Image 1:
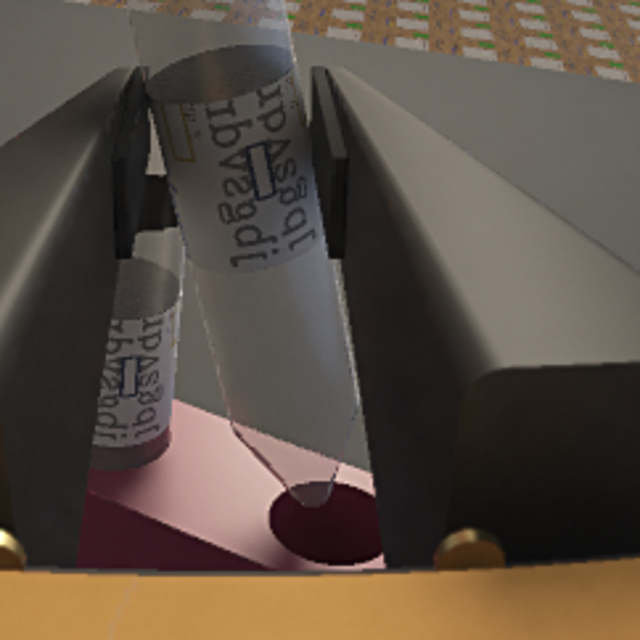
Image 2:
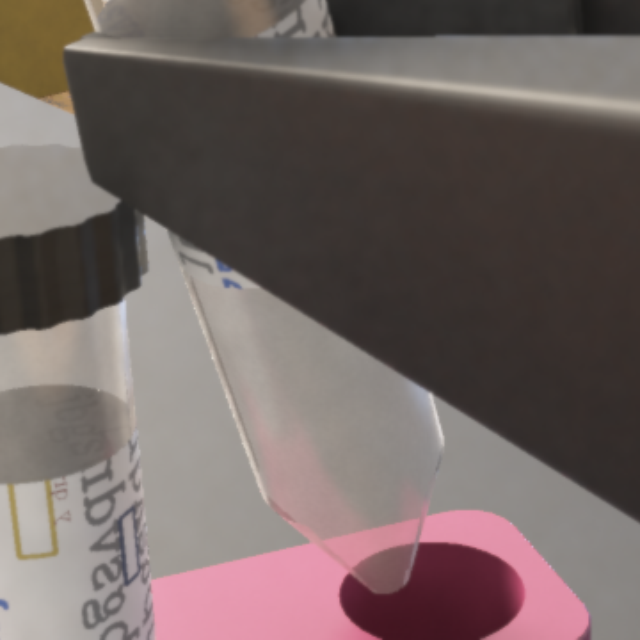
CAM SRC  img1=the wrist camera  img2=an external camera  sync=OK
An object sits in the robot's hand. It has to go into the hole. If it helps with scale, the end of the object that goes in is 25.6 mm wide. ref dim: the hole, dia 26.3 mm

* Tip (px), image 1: (313, 496)
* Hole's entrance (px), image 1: (332, 521)
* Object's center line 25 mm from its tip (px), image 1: (292, 401)
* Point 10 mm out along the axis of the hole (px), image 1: (339, 484)
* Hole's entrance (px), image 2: (431, 592)
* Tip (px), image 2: (387, 576)
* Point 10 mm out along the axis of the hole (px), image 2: (430, 530)
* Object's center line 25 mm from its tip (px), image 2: (347, 447)
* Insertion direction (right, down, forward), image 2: [0.04, 0.93, 0.36]
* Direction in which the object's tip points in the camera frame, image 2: [0.23, 0.80, 0.55]
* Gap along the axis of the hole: 3 mm
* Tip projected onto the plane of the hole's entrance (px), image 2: (388, 592)
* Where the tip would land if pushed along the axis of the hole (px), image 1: (312, 505)
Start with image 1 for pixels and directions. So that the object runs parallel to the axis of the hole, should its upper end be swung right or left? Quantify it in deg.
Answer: 17° right
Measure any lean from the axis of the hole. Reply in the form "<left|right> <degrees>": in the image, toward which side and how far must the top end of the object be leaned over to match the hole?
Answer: right 17
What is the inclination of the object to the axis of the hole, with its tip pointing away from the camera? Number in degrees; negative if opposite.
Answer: +3
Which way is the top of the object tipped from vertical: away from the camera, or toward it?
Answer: toward
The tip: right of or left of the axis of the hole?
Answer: Left
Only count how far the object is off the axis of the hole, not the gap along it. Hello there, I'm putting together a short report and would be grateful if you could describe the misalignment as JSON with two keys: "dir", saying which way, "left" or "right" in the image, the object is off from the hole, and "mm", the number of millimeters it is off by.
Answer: {"dir": "left", "mm": 5}
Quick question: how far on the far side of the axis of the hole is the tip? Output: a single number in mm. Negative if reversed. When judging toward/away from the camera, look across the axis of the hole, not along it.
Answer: +4
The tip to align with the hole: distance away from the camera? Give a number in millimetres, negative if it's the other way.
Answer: -4
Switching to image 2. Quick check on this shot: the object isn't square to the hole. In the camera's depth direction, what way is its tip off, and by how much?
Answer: Away from the camera, 13°
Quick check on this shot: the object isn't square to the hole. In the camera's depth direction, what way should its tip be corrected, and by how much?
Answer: Toward the camera, 13°
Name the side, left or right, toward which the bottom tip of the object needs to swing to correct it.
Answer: left
